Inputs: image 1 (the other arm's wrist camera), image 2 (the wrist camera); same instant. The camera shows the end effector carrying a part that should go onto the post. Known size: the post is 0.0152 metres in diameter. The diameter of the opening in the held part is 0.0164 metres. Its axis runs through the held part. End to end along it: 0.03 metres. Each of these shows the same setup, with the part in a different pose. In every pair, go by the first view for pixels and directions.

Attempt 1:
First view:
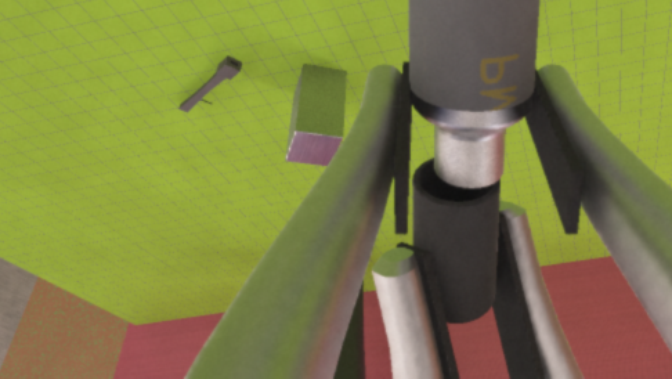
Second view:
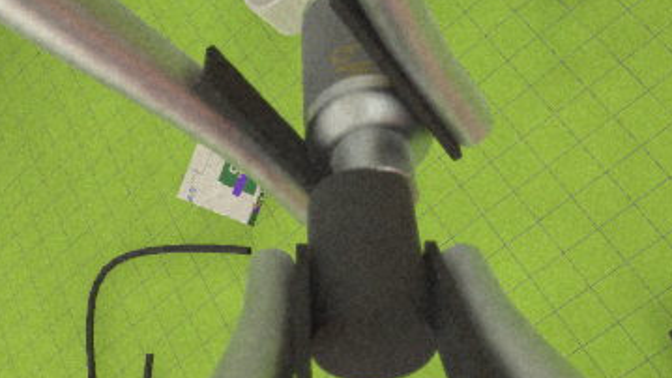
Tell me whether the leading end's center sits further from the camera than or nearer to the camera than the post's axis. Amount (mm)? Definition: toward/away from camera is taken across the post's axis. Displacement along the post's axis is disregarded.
Nearer, 1.9 mm
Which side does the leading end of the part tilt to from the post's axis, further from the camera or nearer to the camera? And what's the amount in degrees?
0°
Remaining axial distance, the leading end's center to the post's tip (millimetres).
1.3 mm

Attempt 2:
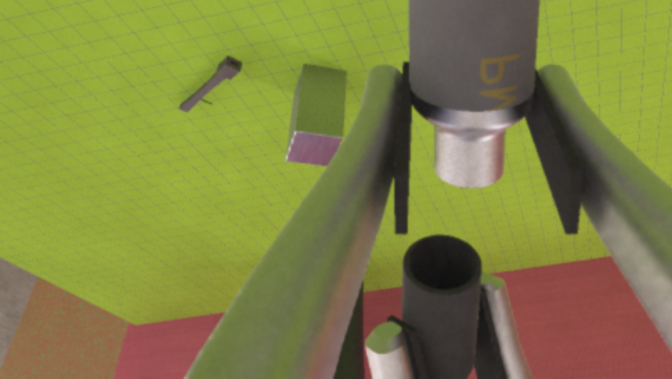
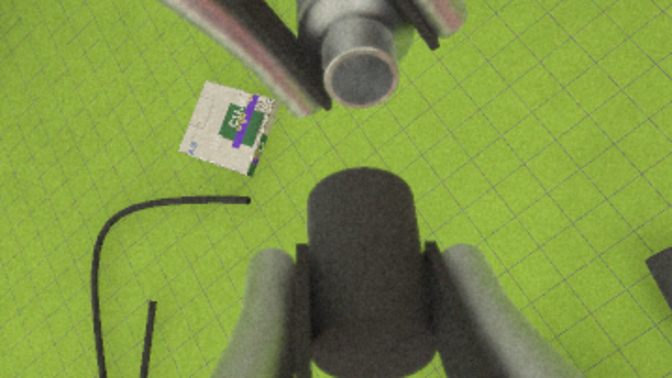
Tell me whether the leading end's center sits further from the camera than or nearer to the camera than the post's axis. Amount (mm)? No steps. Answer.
Further, 3.4 mm
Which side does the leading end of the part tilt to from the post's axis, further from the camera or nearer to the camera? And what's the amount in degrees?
Nearer, 2°
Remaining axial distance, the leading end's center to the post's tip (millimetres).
28.4 mm
